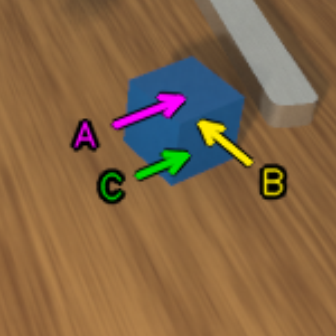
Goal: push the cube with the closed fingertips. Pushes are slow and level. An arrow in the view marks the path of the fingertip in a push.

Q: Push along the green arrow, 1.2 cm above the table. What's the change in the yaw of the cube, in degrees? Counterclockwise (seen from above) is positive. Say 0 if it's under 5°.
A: 20
